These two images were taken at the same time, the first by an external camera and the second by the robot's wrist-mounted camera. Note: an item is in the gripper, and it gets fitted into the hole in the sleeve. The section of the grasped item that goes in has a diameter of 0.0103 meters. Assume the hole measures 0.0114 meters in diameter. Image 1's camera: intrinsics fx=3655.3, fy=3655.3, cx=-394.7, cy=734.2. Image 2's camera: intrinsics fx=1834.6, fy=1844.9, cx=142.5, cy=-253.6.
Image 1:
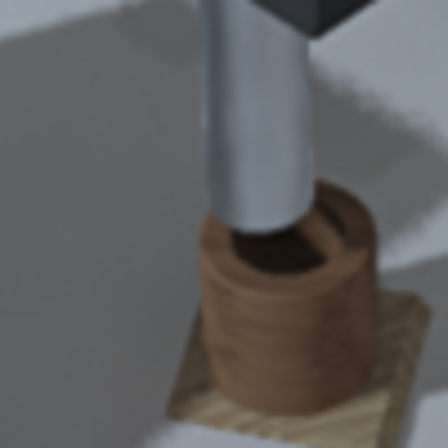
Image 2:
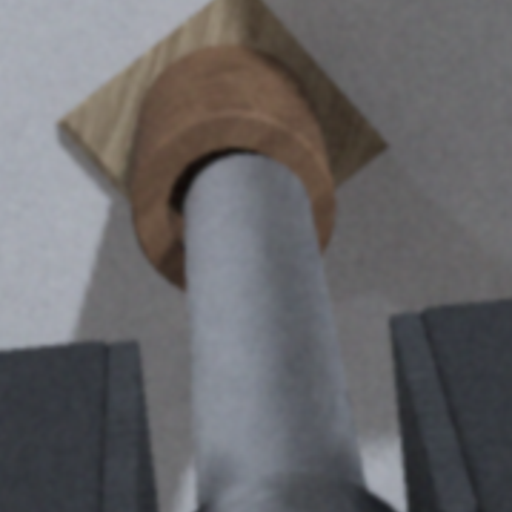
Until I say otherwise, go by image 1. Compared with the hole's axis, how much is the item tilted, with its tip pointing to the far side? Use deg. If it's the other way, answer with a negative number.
-1
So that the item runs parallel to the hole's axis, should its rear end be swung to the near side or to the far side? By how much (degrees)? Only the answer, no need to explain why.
Near side, 1°
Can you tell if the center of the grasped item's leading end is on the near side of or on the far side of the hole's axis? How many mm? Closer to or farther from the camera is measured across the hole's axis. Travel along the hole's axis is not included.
Near side, 0.7 mm
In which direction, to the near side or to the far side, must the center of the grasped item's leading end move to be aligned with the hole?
Far side
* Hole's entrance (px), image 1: (287,235)
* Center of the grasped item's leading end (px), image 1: (259,194)
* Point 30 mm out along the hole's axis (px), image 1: (280,1)
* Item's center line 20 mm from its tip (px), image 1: (253,35)
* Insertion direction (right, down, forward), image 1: [0.16, 0.62, 0.77]
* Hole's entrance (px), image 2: (233,210)
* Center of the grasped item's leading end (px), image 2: (247,214)
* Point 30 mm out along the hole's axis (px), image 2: (246,393)
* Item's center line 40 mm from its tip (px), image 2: (282,503)
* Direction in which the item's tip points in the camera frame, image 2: [0.00, -0.18, 0.98]
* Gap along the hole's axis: 6.4 mm
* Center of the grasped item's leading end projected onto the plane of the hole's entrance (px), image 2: (244,182)
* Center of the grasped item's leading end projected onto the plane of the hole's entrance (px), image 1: (261,241)
